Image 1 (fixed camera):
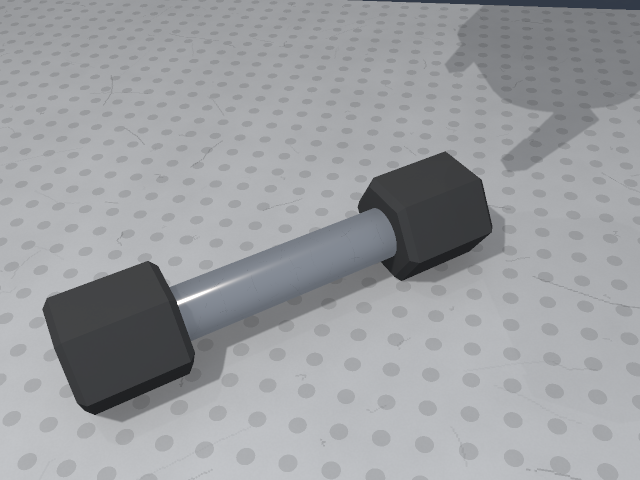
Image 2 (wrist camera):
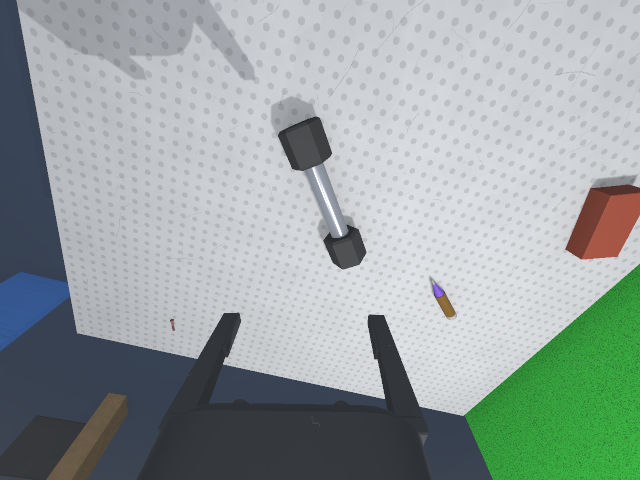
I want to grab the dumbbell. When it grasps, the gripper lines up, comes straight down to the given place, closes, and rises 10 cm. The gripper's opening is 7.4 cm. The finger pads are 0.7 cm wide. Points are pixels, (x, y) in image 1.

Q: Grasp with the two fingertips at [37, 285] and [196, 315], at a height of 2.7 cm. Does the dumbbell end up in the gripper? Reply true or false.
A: false
